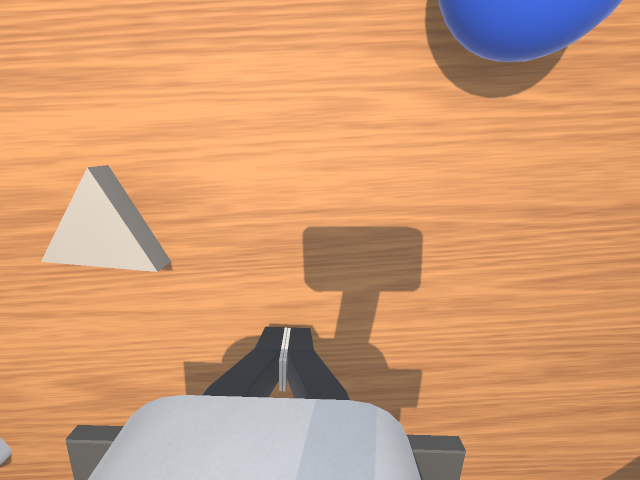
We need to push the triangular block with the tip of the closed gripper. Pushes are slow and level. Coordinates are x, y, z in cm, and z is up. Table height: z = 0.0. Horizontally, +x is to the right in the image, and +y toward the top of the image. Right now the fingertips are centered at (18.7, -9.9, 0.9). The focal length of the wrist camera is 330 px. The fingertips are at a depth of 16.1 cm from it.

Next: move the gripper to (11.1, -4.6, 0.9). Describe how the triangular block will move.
It slides along with almost no turn.

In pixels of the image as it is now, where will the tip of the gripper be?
(110, 237)

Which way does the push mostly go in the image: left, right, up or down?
left

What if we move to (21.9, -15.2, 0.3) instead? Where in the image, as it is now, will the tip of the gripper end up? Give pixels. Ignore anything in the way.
(348, 418)
